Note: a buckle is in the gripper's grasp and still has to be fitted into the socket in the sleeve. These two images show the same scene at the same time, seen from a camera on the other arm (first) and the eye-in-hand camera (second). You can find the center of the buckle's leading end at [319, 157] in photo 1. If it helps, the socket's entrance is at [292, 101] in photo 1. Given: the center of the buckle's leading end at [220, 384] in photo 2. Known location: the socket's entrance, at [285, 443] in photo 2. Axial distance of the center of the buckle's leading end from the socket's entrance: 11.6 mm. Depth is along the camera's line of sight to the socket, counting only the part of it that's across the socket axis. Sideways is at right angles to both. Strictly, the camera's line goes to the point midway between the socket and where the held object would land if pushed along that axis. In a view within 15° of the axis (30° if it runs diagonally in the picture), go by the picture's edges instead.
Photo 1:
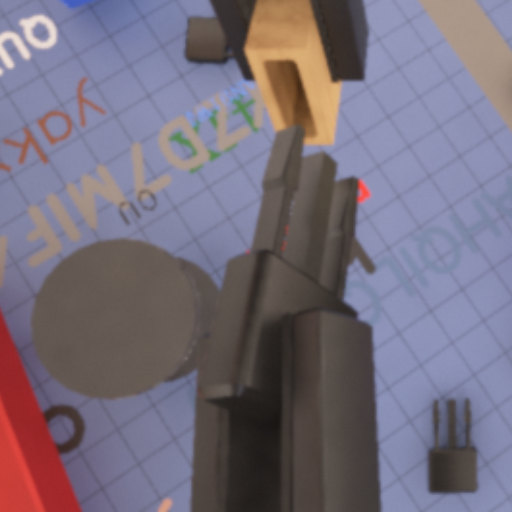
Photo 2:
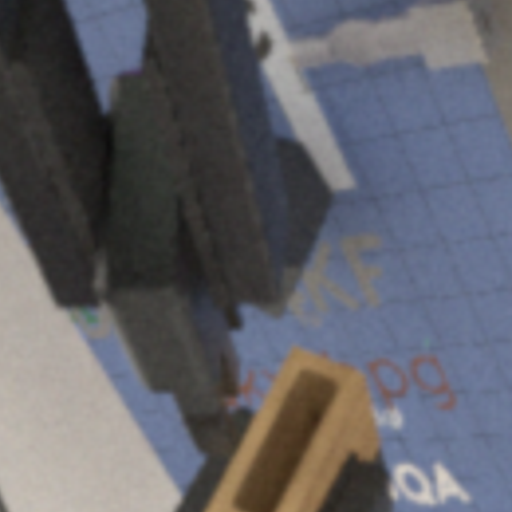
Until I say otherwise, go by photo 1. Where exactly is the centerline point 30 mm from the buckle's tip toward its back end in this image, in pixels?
[288, 343]

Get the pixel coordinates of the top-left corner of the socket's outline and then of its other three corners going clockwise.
[261, 59], [295, 59], [319, 137], [289, 138]

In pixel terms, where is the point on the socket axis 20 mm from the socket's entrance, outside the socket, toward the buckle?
[273, 203]

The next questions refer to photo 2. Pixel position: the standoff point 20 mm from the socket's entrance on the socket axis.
[257, 372]

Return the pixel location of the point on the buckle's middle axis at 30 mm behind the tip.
[168, 241]

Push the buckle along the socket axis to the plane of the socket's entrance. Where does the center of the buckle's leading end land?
[239, 424]

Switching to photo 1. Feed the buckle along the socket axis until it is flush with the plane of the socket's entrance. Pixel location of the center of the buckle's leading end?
[328, 101]

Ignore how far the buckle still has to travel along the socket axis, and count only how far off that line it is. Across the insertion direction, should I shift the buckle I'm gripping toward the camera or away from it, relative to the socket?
I should shift it away from the camera.

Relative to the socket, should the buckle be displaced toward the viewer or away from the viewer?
Away from the viewer

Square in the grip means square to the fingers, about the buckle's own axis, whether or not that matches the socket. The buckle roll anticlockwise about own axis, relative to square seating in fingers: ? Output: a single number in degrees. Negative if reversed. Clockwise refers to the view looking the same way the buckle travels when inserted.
0

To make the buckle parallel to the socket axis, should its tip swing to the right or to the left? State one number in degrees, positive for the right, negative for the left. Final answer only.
-1

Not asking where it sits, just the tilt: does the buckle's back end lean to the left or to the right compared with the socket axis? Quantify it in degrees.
left, 1°

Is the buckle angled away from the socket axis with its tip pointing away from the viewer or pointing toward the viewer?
toward

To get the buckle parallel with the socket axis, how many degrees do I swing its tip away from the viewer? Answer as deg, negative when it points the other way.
2

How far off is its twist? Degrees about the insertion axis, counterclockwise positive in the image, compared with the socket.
+25

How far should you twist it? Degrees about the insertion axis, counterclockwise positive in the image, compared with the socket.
-25

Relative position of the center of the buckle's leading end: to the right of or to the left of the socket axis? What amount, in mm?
right, 6 mm

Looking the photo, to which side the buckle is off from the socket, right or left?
Right
